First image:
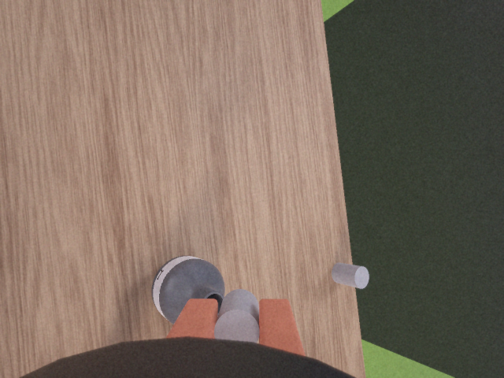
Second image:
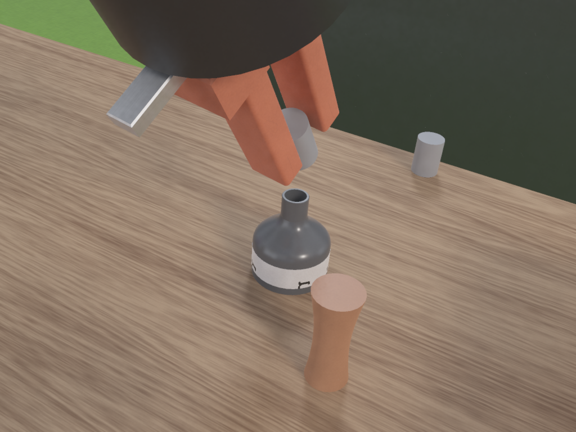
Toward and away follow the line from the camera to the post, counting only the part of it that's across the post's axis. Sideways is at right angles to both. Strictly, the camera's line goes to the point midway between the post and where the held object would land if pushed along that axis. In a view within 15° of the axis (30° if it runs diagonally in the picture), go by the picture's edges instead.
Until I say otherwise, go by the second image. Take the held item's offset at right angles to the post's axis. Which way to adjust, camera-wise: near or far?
Near.
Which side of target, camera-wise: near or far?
Far.
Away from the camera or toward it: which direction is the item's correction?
Toward the camera.
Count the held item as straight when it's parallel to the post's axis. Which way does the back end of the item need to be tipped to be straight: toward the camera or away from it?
The back end needs to be tipped away from the camera.
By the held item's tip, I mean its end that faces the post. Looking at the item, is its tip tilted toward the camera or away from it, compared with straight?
away
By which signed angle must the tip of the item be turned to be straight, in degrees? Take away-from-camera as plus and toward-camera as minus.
-30.4°
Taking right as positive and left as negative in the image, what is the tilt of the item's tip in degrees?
13.7°
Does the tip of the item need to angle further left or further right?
Further left
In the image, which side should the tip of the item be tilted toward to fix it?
Left
